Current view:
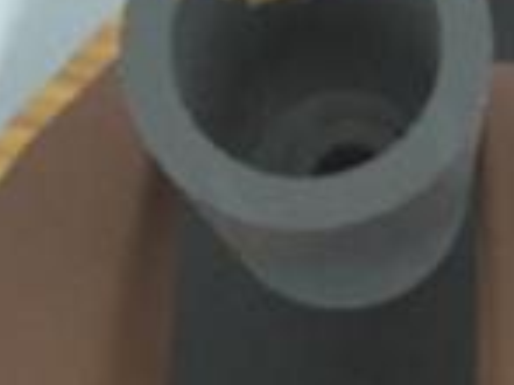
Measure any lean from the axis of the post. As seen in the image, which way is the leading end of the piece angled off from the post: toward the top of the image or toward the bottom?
bottom

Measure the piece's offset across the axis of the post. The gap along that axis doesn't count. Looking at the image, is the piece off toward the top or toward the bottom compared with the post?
It's off toward the bottom of the image.
